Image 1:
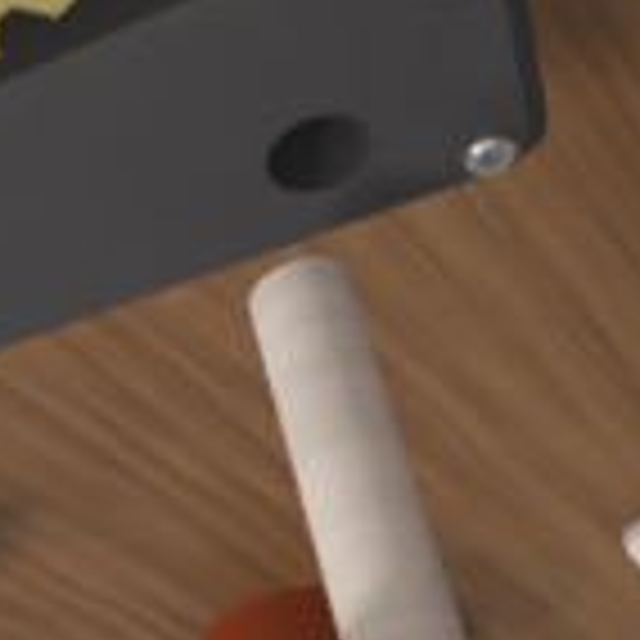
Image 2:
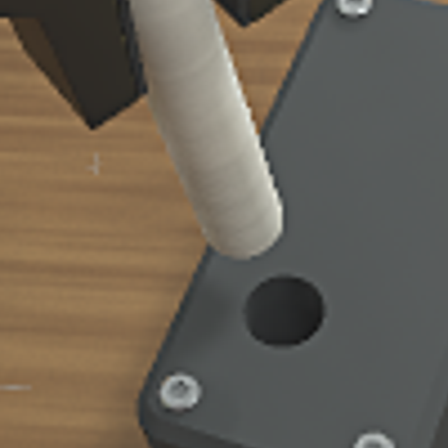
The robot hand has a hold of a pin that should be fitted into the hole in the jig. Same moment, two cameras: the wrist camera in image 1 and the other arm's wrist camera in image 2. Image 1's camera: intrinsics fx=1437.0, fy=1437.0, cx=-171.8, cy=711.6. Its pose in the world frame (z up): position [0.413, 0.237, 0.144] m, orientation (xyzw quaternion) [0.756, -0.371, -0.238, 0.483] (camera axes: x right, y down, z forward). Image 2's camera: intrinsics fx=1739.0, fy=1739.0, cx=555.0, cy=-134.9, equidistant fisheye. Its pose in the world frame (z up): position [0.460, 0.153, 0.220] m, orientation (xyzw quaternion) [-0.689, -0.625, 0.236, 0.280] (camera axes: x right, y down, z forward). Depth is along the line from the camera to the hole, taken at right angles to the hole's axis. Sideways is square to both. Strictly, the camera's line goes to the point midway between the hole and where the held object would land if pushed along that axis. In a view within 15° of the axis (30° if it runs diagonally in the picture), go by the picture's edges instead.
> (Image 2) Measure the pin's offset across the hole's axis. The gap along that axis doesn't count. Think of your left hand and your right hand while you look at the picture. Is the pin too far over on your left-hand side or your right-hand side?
It's too far over on the left-hand side.
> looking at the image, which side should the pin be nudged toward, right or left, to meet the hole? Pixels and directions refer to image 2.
right
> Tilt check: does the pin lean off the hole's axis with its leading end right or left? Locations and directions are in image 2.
right
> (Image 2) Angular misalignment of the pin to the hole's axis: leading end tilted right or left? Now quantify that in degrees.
right, 4°
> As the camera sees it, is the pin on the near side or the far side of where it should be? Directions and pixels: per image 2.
the far side
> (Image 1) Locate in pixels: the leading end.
[299, 292]
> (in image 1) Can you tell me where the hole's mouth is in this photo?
[318, 154]
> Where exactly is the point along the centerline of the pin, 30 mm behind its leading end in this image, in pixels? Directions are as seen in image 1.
[375, 549]
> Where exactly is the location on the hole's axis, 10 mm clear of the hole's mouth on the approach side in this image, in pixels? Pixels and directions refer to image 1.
[333, 233]
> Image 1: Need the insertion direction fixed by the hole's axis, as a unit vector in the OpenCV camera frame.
[0.00, -0.91, 0.42]
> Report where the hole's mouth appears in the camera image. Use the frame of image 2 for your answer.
[283, 311]
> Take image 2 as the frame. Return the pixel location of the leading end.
[242, 220]
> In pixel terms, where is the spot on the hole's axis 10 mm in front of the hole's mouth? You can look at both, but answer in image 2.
[274, 270]
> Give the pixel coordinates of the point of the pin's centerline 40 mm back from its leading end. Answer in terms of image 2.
[170, 33]
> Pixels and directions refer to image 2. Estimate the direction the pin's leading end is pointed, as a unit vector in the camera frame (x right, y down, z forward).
[0.03, 0.62, 0.78]
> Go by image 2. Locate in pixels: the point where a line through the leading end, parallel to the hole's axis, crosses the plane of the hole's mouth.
[253, 265]
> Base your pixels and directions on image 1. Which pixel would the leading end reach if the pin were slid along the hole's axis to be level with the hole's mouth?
[284, 210]
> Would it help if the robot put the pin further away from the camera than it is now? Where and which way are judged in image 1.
No
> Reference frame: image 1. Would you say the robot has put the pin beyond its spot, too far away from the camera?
Yes
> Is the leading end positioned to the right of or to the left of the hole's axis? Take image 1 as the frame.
left
